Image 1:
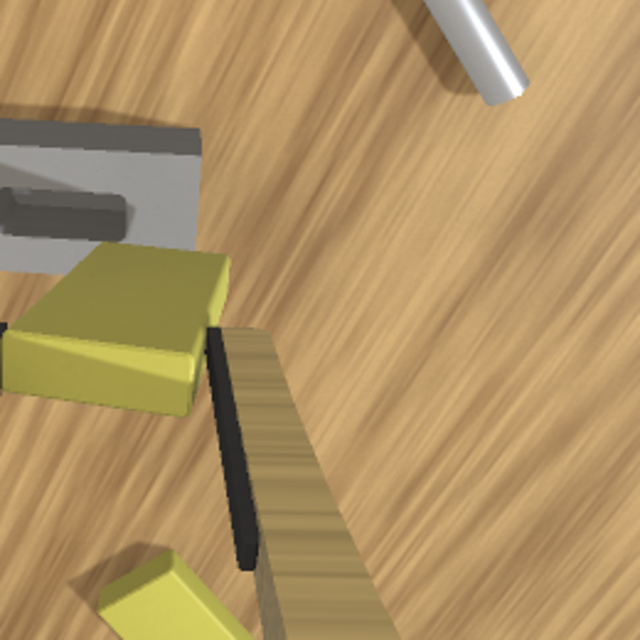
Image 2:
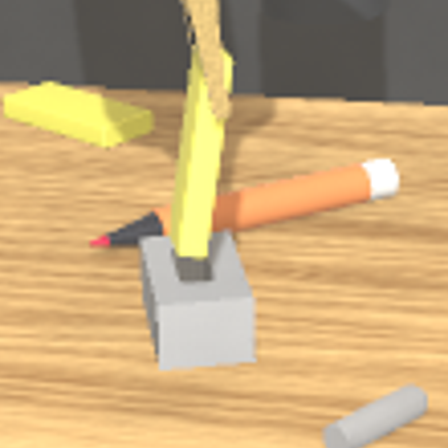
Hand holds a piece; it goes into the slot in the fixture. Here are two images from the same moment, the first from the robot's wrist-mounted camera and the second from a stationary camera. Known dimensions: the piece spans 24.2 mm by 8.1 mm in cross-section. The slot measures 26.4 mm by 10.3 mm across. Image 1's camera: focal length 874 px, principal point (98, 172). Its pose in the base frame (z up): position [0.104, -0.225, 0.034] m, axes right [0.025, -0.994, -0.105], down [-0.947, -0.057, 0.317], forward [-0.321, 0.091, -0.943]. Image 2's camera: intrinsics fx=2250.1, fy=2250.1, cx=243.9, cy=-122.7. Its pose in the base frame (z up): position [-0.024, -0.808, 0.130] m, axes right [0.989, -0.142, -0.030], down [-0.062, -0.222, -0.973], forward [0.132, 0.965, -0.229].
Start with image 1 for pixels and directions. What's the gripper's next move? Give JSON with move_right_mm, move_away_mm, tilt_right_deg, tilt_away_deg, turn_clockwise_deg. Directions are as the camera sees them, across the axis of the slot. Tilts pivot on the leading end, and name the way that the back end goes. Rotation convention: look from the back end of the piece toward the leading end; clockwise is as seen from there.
{"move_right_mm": -21.3, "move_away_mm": 0.3, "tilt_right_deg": 9, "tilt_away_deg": 9, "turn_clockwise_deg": 0}
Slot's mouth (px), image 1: (60, 214)
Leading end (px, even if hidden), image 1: (162, 268)
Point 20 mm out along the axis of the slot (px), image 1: (44, 255)
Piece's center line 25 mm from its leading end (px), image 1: (138, 306)
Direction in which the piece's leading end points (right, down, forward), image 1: [0.22, -0.13, 0.97]
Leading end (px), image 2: (186, 246)
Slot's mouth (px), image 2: (192, 263)
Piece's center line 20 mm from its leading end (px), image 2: (196, 176)
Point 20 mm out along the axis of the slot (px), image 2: (189, 198)
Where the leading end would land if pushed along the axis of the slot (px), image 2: (188, 294)
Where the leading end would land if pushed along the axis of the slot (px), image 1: (165, 238)
